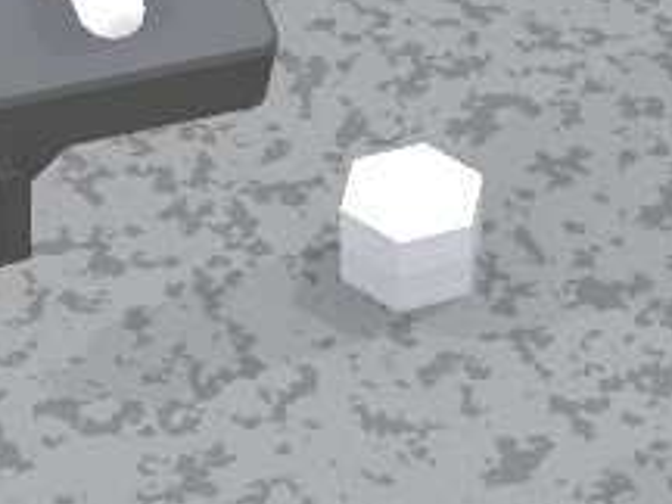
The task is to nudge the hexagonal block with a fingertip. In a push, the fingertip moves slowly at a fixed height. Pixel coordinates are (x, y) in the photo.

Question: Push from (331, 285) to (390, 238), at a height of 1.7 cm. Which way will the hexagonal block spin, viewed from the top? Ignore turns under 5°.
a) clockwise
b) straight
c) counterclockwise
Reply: b
